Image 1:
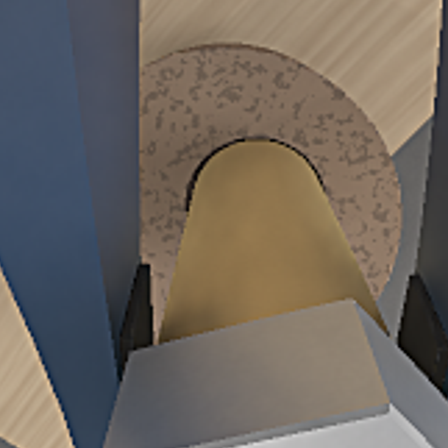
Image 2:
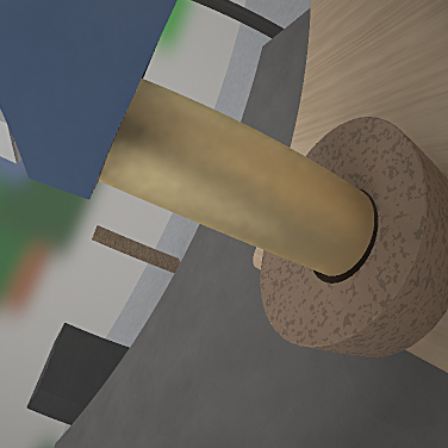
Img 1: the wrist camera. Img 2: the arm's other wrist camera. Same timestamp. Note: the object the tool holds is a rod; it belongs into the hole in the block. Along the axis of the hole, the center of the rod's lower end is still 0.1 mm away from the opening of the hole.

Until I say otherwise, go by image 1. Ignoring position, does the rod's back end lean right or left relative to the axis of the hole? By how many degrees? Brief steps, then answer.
Leading end at (257, 199)
50 mm back along its center line: (264, 266)
If it were straight, that would be at (264, 266)
The difference has a component of 0.0 px right
At about 5.46 px/mm, that's 0.0 / 5.46 = 0.0 mm
Its back end leans asin(0.0 / 50) = 0° that way
Answer: 0°
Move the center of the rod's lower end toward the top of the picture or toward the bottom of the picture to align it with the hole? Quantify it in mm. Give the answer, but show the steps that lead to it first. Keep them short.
Leading end at (257, 199), hole at (255, 204)
Gap along the axis ≈ 0.1 mm
Pushed straight in, it lands at (257, 199)
Its miss has a component of 5.4 px toward the top of the picture
Scale that way ≈ 3.78 px/mm
Offset = 5.4 / 3.78 = 1.4 mm
Answer: 1.4 mm down
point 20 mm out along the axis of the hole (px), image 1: (258, 227)
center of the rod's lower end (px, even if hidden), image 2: (344, 233)
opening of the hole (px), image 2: (341, 234)
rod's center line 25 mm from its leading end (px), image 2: (299, 210)
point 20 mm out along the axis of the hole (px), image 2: (306, 217)
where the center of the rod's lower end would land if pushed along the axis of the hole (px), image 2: (344, 233)
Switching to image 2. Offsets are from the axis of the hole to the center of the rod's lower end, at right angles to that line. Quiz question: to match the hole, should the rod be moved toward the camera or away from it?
Away from it
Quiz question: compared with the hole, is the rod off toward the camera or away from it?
Toward it
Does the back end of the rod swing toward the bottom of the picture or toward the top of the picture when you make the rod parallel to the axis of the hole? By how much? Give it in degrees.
0°
